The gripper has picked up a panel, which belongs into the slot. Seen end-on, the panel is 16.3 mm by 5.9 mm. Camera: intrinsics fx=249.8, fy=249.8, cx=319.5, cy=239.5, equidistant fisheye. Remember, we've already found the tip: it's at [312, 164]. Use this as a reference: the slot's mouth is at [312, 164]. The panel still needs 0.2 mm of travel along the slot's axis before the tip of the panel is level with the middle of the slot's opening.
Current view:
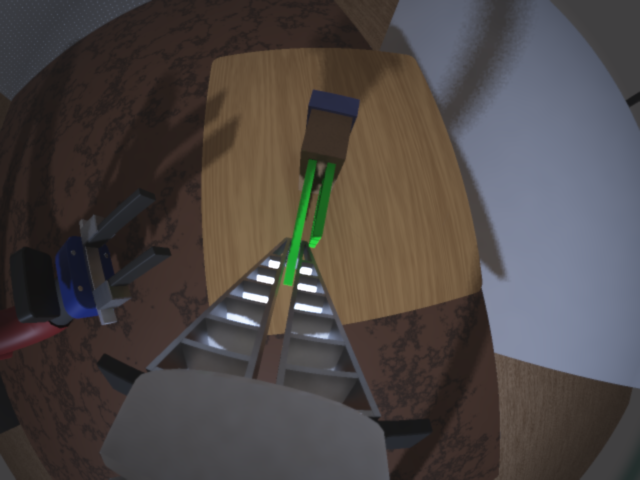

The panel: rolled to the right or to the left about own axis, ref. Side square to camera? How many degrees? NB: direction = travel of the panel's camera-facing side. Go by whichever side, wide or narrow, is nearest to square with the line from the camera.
left, 1 degree

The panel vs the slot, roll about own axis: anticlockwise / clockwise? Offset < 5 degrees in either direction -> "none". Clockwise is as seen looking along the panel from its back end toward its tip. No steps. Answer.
none

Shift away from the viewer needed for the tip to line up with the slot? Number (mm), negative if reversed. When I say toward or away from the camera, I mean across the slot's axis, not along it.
-0.1
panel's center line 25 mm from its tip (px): [305, 195]
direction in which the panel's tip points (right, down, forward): [0.18, -0.97, 0.17]
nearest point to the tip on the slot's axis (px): [312, 164]
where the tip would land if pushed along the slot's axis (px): [312, 164]
